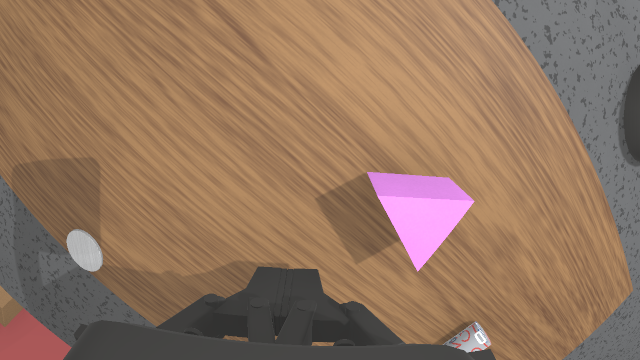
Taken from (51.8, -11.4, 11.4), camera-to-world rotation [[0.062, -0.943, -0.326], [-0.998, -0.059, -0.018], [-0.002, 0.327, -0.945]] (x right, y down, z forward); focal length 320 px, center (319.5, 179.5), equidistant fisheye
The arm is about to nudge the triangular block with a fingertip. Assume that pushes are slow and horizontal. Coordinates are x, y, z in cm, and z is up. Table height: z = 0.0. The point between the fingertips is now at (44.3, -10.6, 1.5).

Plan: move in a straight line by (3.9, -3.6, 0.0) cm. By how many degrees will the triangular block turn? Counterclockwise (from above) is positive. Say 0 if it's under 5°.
-33

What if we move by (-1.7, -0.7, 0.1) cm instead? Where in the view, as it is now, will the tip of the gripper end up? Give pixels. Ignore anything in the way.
(305, 313)
